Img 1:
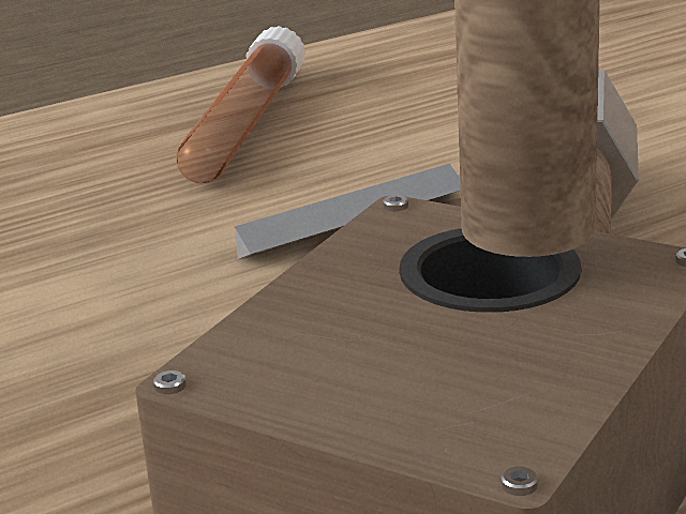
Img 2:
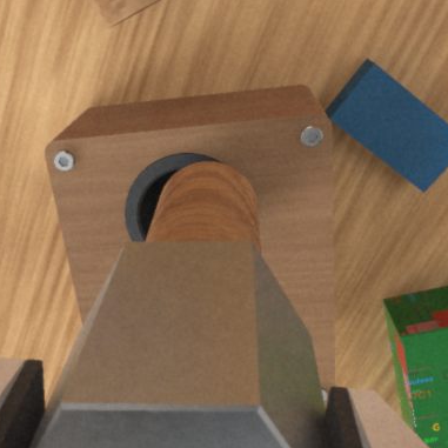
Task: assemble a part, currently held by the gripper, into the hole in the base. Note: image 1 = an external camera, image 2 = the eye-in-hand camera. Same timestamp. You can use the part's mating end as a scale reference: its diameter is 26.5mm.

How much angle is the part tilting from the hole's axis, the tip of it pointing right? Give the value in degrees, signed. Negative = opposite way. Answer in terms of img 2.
0.1
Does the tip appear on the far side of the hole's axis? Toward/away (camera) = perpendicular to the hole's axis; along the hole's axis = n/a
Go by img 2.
No
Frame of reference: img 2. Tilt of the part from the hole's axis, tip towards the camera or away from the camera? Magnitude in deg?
0.8° towards
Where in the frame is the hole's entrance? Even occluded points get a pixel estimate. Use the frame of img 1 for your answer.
[489, 264]
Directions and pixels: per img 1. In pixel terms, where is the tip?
[528, 226]
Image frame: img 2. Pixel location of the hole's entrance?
[188, 217]
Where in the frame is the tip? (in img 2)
[208, 210]
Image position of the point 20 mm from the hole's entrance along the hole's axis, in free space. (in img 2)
[183, 244]
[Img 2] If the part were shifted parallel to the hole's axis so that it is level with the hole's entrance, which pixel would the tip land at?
[209, 200]
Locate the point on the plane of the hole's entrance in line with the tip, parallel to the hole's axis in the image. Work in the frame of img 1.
[528, 261]
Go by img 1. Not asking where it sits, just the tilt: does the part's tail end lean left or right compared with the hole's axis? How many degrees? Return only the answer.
0.6° left
